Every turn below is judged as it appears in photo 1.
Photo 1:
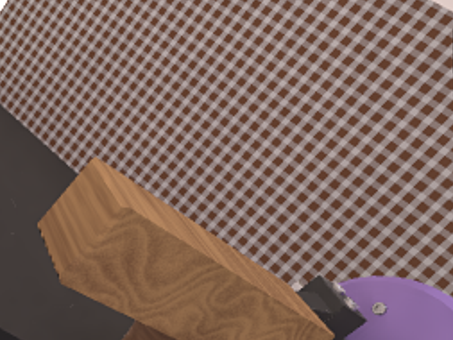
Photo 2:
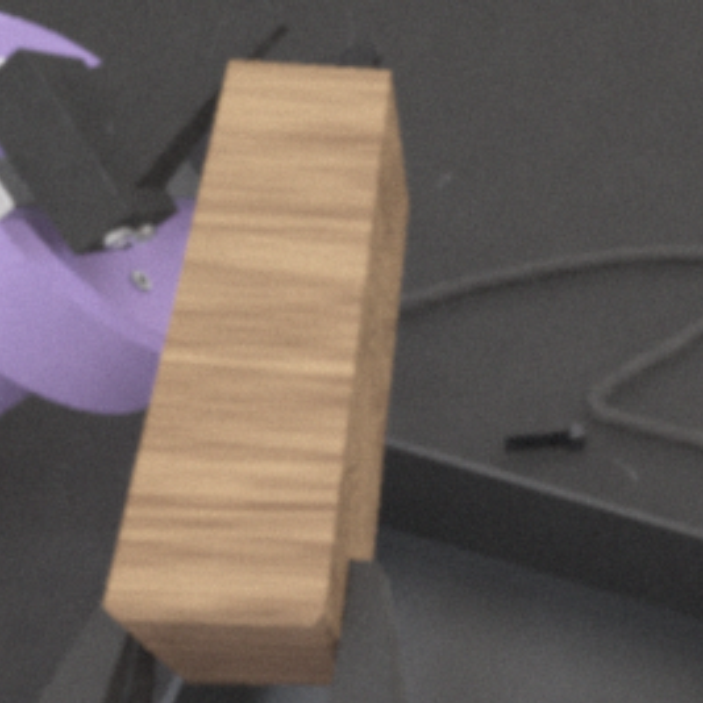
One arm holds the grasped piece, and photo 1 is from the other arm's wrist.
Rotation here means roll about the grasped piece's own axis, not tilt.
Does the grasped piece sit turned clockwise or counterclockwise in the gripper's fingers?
counterclockwise

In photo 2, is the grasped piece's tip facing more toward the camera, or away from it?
away
